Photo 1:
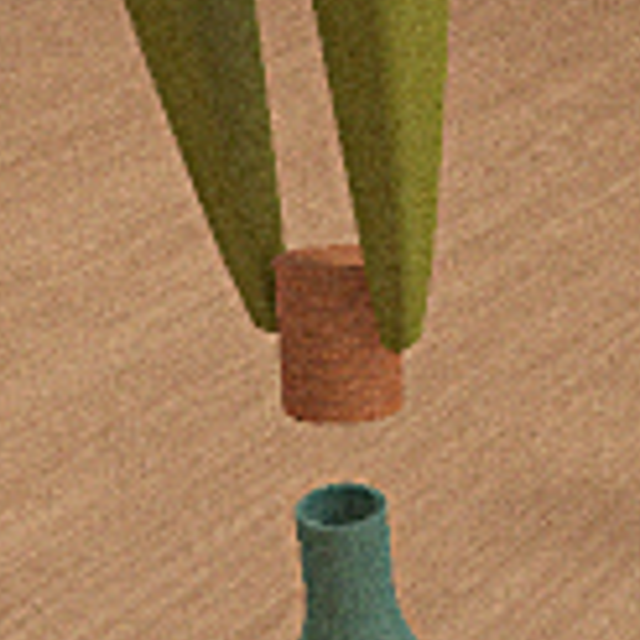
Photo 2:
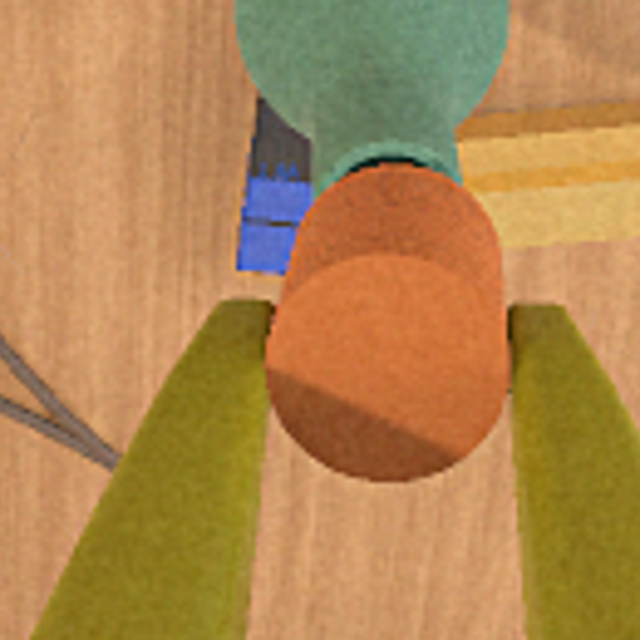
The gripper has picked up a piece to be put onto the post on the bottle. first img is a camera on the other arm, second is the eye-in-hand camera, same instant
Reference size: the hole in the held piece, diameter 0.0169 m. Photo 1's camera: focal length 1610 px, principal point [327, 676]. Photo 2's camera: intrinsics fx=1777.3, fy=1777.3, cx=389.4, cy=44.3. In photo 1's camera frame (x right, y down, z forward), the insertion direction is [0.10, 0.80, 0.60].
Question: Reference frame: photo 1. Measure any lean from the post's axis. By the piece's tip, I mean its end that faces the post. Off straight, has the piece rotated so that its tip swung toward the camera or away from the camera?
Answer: Toward the camera

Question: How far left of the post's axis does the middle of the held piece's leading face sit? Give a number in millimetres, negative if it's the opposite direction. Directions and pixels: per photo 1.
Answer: -2

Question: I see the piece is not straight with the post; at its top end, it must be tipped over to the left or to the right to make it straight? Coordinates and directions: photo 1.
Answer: It must be tipped to the left.

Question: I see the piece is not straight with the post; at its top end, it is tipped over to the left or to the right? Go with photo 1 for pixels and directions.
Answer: It is tipped to the right.

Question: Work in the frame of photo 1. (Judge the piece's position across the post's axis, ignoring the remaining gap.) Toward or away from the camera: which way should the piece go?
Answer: Toward the camera

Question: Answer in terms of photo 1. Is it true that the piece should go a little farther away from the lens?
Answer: No
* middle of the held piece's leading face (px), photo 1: [343, 408]
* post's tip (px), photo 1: [340, 505]
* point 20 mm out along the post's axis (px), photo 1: [329, 401]
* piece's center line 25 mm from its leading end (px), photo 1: [337, 258]
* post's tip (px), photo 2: [389, 209]
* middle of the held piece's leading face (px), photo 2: [397, 264]
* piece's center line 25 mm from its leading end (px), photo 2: [387, 368]
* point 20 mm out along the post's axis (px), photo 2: [399, 314]
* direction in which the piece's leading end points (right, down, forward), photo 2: [0.04, -0.23, 0.97]
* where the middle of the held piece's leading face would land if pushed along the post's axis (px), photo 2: [389, 178]
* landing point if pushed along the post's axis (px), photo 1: [351, 494]
